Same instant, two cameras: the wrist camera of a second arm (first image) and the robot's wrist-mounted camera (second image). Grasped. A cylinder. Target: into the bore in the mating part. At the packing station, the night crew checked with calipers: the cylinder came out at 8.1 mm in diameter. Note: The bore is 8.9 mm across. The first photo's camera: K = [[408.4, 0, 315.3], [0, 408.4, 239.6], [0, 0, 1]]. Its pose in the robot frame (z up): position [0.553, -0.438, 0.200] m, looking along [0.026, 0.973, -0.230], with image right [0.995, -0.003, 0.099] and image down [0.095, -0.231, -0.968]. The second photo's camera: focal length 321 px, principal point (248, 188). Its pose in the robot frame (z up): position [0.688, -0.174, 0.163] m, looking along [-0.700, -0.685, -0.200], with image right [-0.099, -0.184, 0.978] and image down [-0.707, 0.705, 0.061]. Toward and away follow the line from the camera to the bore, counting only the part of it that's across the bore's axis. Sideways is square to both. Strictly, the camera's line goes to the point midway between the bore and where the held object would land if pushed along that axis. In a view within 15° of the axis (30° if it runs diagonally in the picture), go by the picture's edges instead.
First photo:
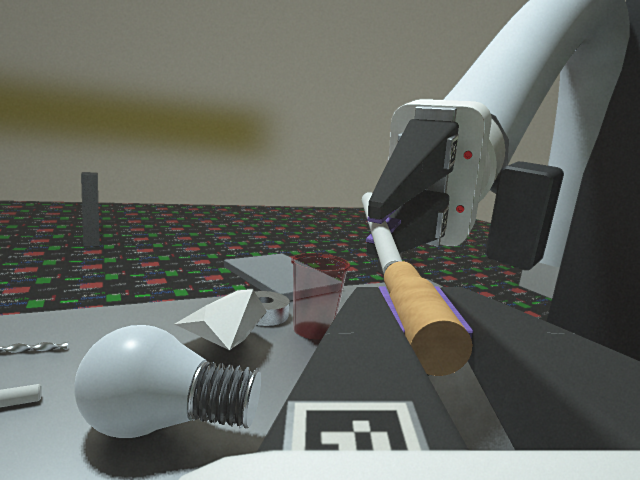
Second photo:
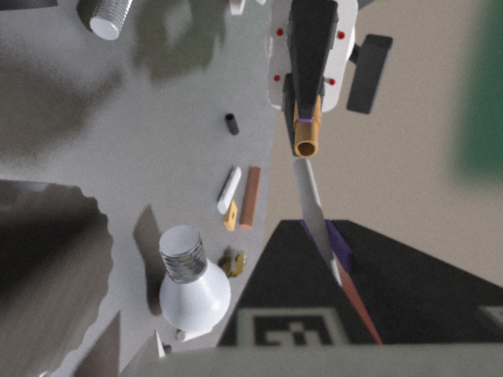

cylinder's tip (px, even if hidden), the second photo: (300, 163)
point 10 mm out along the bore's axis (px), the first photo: (394, 267)
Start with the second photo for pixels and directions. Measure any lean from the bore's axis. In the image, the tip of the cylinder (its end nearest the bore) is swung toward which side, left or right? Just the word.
left
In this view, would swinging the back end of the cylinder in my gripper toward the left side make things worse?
No
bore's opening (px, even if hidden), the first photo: (400, 276)
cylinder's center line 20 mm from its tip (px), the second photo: (307, 194)
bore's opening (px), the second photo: (305, 149)
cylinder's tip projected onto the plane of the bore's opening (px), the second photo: (301, 148)
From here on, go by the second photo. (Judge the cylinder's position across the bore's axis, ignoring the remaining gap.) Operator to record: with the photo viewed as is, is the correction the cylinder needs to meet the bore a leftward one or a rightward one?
Rightward
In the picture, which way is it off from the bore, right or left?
left
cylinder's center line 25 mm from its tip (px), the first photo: (383, 241)
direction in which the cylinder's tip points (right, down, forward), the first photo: [0.01, 0.44, -0.90]
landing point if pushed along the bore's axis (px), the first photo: (400, 282)
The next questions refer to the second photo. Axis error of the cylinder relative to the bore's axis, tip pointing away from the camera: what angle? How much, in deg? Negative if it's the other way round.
-1
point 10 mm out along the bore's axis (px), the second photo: (305, 162)
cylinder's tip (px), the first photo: (394, 271)
